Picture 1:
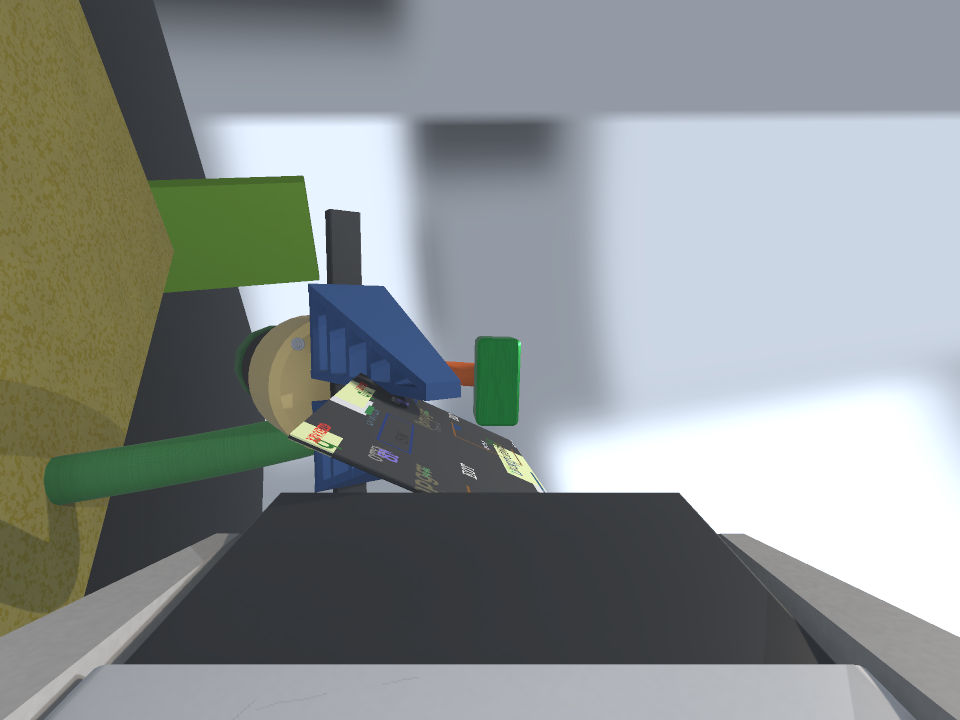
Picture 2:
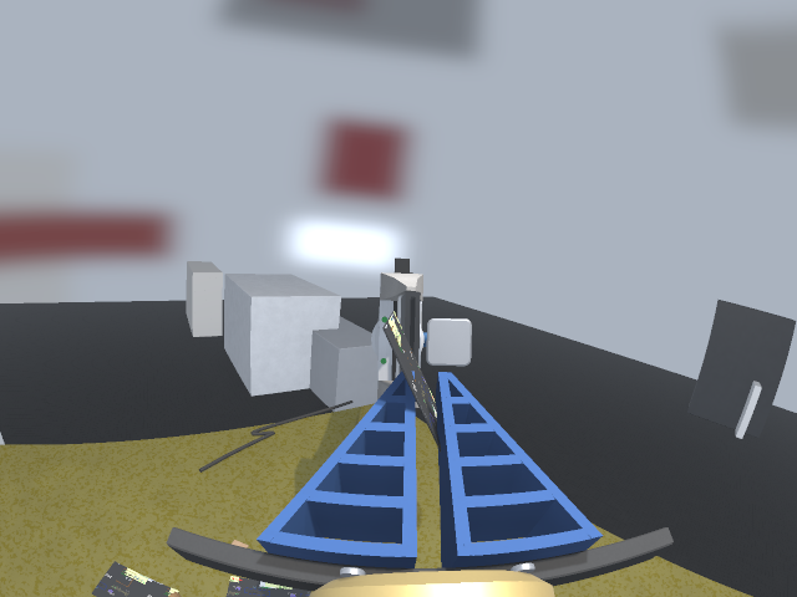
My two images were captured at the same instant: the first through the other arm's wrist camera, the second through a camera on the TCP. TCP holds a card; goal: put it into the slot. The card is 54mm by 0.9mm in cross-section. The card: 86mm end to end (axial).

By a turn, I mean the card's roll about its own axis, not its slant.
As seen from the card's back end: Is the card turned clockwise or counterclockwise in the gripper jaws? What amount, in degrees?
26° counterclockwise
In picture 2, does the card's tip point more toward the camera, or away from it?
away
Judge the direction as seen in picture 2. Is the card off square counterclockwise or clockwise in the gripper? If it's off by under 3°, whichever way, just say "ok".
counterclockwise
